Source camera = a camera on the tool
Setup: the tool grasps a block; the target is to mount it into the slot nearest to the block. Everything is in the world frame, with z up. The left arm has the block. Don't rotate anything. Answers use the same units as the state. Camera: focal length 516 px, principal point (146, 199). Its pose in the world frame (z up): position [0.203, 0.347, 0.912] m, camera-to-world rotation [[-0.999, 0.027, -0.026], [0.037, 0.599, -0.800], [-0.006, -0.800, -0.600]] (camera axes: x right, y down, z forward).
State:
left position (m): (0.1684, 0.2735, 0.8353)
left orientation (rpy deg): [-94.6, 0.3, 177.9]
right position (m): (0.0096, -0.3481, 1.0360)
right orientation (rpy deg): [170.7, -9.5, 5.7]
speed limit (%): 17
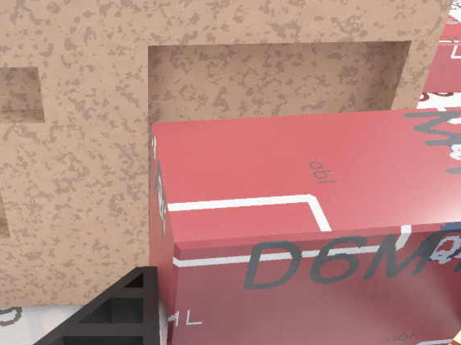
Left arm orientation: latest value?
[-94.6, 0.3, 177.9]

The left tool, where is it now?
(0.1684, 0.2735, 0.8353)

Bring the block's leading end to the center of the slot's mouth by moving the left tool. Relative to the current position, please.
(-0.0027, -0.0274, -0.0004)
